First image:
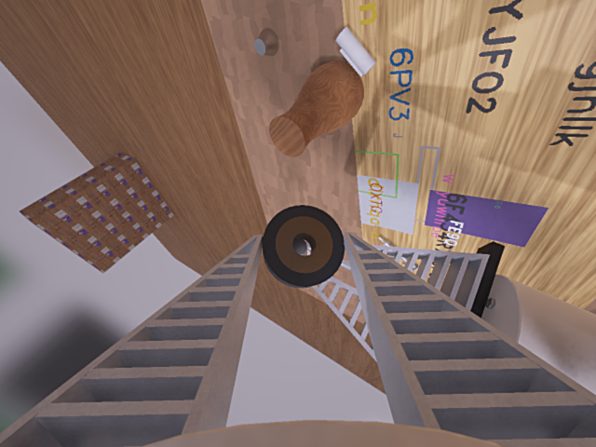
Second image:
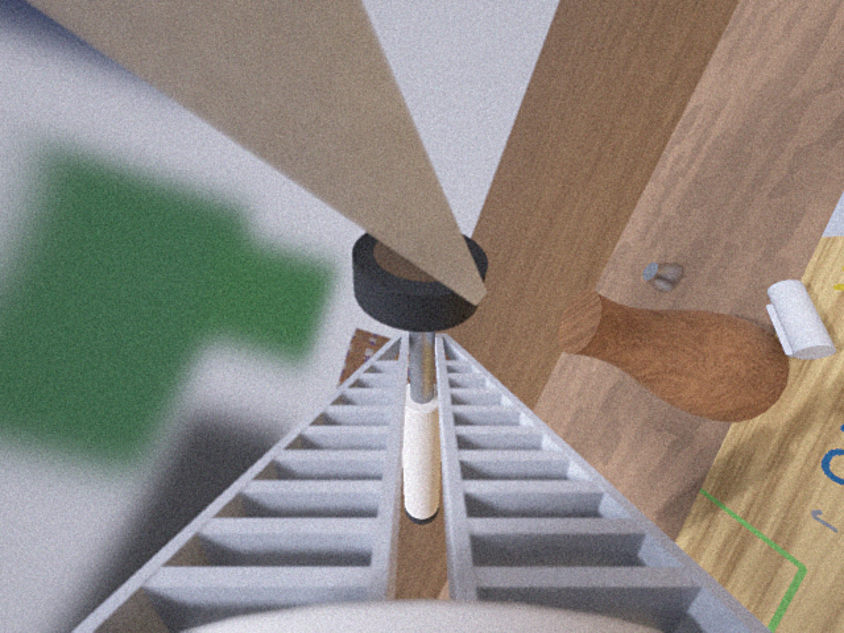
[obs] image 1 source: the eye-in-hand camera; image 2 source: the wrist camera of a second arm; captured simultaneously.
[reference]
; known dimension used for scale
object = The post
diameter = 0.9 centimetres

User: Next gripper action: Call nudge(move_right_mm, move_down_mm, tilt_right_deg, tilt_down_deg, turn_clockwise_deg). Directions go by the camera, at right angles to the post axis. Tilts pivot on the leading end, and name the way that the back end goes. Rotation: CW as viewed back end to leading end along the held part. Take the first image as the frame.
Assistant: nudge(-1.1, -2.3, -10, 1, 0)
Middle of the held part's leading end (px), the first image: (300, 249)
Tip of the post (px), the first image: (298, 246)
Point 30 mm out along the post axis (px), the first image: (295, 231)
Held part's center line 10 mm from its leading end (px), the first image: (303, 245)
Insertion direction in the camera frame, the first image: [0.04, 0.29, 0.96]
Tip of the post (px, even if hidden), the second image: (422, 298)
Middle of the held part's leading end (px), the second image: (417, 290)
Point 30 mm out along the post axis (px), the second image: (422, 200)
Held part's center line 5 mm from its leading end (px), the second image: (418, 277)
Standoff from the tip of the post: 3.8 mm
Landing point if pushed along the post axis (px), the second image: (417, 301)
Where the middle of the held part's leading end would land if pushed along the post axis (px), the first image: (300, 250)
